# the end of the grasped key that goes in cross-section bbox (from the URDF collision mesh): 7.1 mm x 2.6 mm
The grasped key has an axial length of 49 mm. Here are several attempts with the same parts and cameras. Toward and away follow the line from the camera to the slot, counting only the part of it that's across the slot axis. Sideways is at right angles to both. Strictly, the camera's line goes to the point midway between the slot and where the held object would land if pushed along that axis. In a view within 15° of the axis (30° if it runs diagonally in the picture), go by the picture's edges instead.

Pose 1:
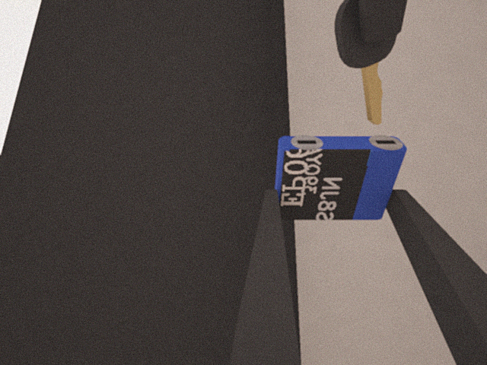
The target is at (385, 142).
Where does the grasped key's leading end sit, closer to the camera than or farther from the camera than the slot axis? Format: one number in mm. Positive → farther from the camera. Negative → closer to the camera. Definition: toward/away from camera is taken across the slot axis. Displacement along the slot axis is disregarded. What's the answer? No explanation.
3.3
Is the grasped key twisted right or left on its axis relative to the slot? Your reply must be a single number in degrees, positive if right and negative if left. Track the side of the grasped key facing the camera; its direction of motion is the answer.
25
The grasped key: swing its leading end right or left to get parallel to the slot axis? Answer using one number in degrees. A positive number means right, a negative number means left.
-19

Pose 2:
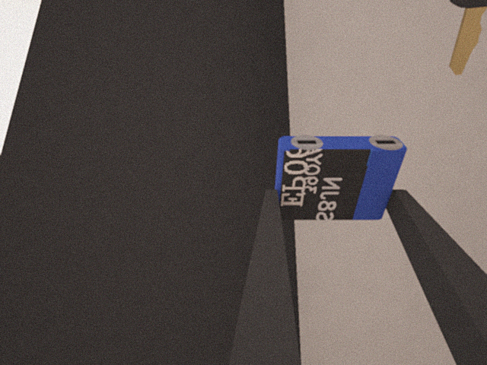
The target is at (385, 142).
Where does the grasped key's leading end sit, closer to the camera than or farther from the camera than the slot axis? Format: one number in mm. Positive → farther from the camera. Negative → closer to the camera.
28.1
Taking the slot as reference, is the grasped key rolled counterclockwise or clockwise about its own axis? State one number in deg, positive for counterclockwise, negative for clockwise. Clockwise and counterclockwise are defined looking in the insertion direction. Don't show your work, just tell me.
-14
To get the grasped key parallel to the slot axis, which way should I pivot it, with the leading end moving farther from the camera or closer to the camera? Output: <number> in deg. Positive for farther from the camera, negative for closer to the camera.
-7
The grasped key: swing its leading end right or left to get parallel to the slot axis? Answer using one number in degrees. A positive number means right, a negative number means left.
-5

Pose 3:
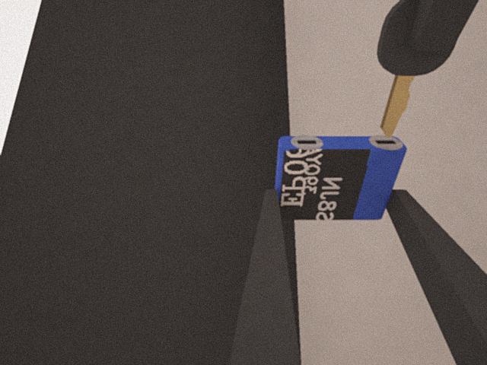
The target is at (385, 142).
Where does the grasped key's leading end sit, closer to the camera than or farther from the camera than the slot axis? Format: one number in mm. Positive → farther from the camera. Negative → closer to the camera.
0.0
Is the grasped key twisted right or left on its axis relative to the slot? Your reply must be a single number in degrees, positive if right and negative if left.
0
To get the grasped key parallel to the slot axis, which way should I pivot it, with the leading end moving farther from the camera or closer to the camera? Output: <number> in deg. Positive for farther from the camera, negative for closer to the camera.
0
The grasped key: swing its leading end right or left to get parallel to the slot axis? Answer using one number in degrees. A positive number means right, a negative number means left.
0

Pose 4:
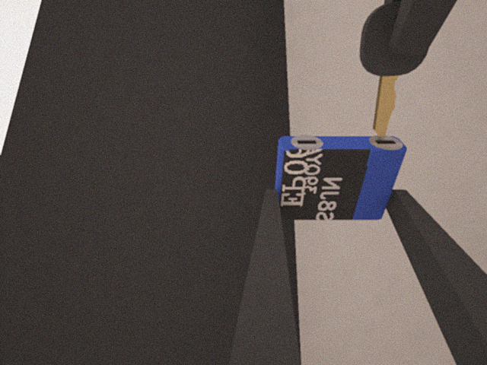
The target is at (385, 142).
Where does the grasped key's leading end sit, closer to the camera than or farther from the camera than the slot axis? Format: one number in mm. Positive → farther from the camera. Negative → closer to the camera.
4.0
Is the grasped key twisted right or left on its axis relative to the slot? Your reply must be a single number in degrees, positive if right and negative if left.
3
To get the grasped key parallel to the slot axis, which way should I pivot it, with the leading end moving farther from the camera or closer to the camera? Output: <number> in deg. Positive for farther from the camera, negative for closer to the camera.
7
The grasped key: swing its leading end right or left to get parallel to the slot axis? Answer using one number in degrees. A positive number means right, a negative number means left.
-7

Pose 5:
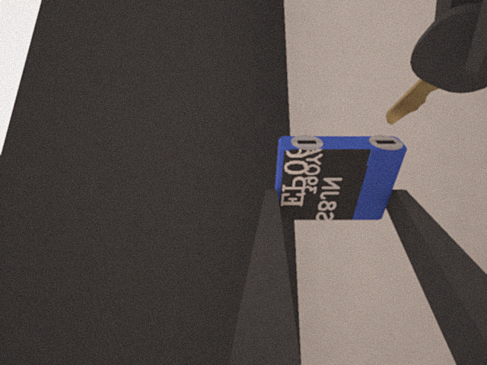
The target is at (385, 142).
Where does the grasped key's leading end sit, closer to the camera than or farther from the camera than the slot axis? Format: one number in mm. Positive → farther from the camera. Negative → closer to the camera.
1.3
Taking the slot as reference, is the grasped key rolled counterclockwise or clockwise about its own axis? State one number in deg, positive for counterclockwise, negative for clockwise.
-25
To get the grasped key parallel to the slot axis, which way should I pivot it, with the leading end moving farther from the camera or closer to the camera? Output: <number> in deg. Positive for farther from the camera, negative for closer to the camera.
-28
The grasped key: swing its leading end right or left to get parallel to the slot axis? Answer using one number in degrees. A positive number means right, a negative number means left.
21

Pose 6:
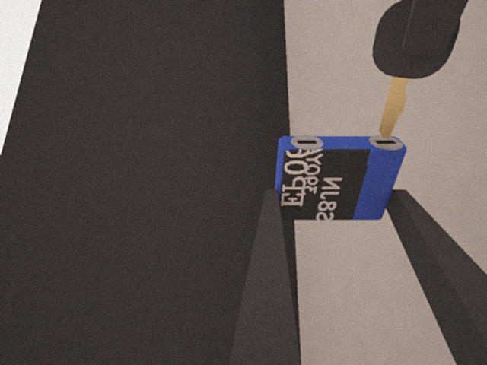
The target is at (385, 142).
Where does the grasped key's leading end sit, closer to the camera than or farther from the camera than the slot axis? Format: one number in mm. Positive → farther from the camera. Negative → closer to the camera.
0.1
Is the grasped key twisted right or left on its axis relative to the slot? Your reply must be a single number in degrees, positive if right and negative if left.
-34
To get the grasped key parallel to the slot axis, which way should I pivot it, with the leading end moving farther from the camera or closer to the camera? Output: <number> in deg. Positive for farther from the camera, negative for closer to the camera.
1
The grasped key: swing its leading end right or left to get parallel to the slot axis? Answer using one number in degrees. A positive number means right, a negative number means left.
-2
